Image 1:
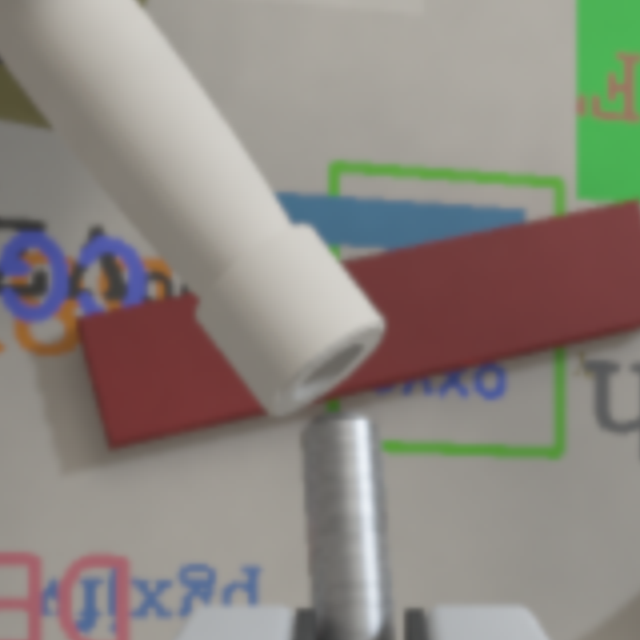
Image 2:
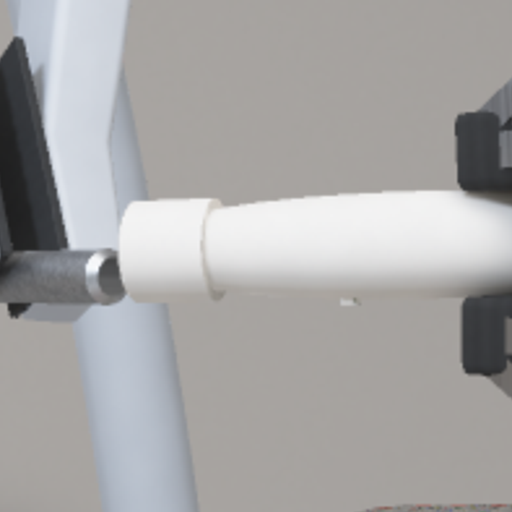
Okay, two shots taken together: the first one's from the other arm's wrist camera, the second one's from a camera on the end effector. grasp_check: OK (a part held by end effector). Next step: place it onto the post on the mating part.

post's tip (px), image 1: (339, 420)
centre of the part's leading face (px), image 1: (328, 371)
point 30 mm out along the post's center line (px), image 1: (313, 25)
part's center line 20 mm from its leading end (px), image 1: (157, 147)
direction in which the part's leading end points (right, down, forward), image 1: [0.60, 0.80, -0.05]
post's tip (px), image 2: (113, 276)
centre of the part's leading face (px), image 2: (135, 252)
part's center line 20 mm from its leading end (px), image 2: (329, 247)
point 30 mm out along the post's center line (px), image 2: (315, 275)
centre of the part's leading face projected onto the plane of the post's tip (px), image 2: (119, 252)
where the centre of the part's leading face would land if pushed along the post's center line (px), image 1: (331, 409)
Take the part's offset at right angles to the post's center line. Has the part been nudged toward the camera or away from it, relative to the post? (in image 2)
Away from it
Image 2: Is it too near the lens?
No
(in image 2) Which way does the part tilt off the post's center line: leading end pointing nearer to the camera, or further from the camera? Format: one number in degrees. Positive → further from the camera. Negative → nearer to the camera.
-33.4
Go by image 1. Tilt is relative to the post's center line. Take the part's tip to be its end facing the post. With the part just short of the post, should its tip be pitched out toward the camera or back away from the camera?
Out toward the camera
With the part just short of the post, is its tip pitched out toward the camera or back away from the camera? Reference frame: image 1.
Back away from the camera
